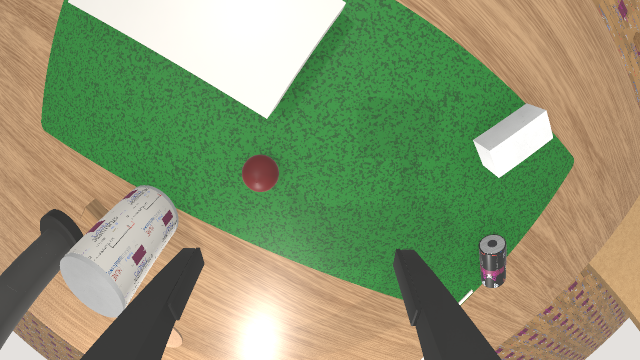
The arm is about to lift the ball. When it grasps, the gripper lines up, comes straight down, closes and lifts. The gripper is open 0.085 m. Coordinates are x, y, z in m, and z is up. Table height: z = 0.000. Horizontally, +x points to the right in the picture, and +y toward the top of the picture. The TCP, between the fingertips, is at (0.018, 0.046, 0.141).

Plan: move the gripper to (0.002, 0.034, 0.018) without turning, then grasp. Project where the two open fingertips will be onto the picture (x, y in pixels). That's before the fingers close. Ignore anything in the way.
(237, 172) and (338, 171)

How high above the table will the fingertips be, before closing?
0.018 m

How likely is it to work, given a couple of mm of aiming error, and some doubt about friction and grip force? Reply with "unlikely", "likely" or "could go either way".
likely

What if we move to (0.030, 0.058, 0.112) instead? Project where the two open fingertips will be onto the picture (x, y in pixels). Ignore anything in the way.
(239, 200) and (407, 199)

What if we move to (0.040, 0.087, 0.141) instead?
(235, 170) and (459, 170)

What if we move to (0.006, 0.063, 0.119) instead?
(189, 198) and (363, 199)
